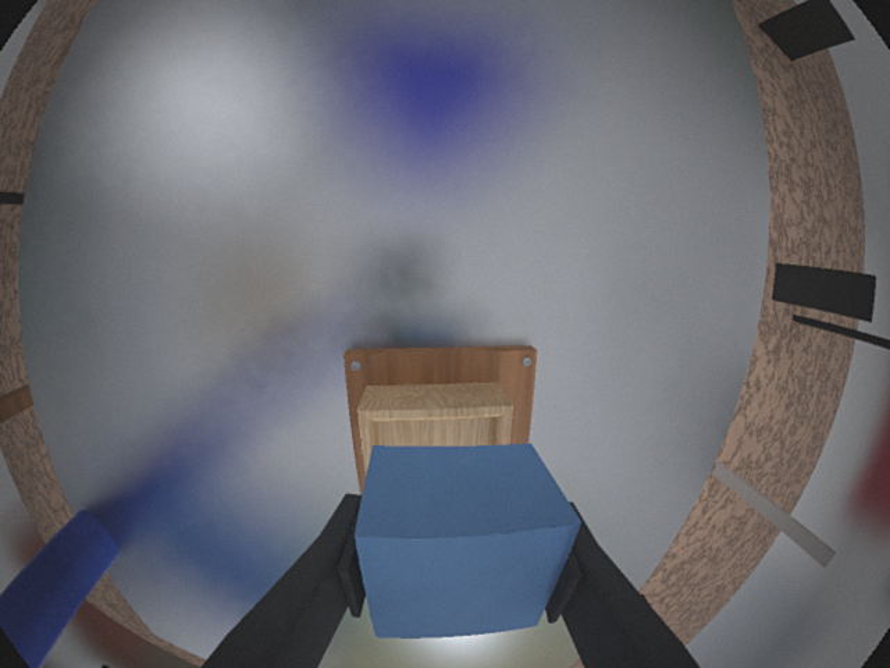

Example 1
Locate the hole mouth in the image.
(437, 473)

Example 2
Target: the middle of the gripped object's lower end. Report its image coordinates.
(450, 506)

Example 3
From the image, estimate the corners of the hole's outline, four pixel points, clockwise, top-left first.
(372, 422), (499, 418), (491, 511), (383, 516)

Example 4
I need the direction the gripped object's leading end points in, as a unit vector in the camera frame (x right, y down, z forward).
[-0.09, -0.22, 0.97]

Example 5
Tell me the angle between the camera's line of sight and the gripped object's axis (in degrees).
42

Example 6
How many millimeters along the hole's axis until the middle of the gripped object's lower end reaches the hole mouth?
39.5 mm

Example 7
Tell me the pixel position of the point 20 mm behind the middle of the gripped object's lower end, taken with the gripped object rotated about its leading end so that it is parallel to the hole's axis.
(457, 554)

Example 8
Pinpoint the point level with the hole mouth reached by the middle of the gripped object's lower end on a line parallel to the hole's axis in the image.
(440, 443)

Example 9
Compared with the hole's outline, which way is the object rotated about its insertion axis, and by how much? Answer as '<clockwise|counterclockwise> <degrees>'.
clockwise 2

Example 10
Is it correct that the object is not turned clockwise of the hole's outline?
No

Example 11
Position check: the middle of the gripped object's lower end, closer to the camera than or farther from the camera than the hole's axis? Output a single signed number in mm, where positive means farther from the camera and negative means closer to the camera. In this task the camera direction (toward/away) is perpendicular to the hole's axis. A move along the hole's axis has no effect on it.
-15.2

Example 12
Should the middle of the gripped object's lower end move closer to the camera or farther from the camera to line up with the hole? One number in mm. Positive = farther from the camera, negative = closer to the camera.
15.2

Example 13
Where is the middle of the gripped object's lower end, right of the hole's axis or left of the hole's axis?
right

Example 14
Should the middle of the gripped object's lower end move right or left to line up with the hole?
left

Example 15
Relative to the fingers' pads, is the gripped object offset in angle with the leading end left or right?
left

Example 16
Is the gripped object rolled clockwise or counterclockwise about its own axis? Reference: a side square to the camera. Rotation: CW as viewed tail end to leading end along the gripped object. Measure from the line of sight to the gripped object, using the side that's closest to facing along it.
clockwise

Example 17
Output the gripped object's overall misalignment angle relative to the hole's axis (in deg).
0
